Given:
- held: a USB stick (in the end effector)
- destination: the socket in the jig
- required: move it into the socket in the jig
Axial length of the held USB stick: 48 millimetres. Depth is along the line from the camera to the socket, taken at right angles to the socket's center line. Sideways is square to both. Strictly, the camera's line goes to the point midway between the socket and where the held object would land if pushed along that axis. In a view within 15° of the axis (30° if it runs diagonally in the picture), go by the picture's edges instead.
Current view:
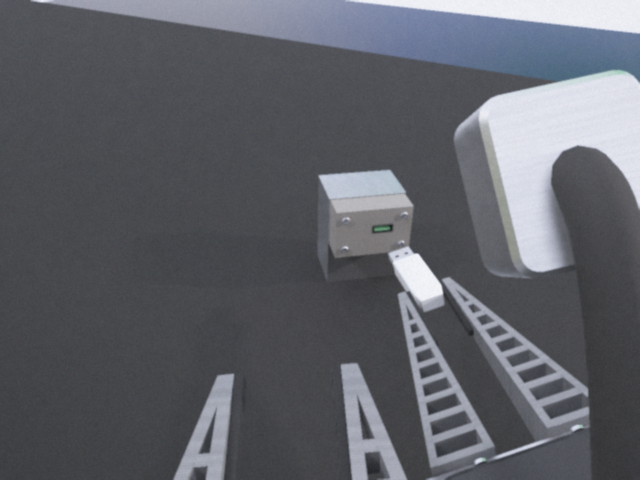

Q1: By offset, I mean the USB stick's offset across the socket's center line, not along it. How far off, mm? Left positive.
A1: -1.1 mm

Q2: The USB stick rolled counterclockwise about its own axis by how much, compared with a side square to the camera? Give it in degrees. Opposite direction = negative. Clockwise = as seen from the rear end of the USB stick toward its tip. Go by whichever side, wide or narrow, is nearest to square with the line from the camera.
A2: -18

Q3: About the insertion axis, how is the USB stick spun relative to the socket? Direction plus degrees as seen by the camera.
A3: CCW 15°

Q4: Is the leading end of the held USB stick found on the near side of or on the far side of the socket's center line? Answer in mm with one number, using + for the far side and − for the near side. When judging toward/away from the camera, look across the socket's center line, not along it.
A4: -0.8

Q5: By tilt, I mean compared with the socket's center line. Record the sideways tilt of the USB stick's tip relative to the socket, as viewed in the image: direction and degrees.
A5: Left, 2°

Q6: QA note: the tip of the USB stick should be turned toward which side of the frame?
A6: Right

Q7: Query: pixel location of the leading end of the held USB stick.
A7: [398, 252]

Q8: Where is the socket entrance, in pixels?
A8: [382, 228]

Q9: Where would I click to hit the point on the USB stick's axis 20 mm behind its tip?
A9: [411, 271]

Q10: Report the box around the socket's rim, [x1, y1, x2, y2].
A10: [372, 224, 392, 233]

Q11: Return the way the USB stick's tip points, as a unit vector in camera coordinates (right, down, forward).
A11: [-0.22, -0.47, 0.85]

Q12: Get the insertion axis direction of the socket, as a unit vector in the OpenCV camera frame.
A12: [-0.20, -0.53, 0.83]

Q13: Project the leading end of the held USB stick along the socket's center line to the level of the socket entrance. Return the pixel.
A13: [383, 226]

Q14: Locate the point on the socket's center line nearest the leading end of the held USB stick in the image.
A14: [397, 254]
